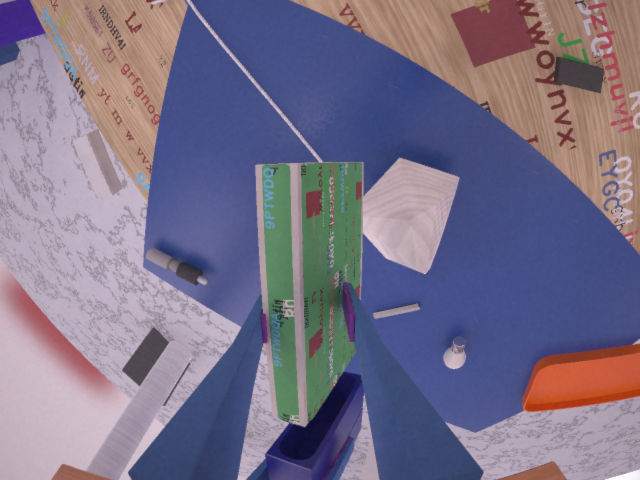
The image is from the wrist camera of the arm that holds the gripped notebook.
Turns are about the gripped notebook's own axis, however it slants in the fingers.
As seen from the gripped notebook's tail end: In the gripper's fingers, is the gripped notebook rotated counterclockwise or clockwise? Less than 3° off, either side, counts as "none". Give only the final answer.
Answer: Clockwise
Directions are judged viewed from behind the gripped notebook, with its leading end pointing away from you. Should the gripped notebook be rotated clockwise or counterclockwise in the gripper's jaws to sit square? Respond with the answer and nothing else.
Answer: Counterclockwise
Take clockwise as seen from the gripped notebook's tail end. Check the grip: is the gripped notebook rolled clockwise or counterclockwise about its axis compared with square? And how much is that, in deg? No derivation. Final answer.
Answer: Clockwise, 25°
